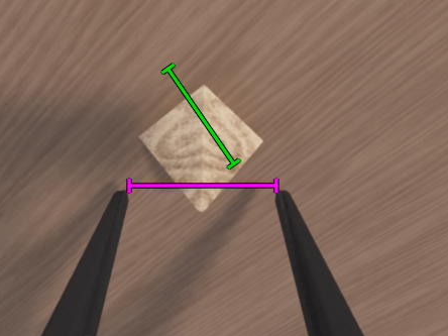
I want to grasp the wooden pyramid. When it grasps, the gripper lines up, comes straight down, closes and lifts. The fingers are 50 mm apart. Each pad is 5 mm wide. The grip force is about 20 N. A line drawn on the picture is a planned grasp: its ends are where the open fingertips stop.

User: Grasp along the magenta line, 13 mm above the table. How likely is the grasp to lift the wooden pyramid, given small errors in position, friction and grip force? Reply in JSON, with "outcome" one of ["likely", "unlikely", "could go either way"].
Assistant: {"outcome": "unlikely"}
